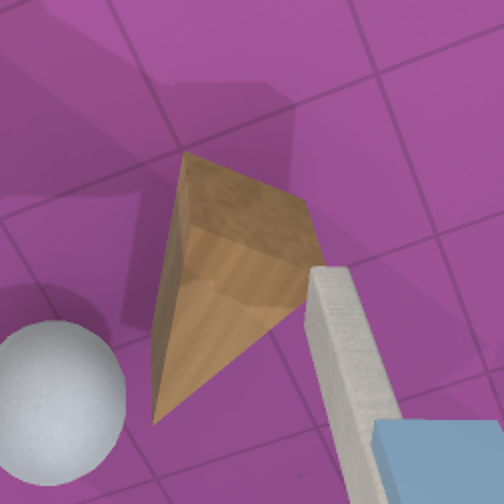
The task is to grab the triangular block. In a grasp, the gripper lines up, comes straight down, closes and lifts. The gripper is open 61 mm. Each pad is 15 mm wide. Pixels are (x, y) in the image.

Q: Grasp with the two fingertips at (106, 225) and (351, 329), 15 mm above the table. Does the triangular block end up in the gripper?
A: Yes
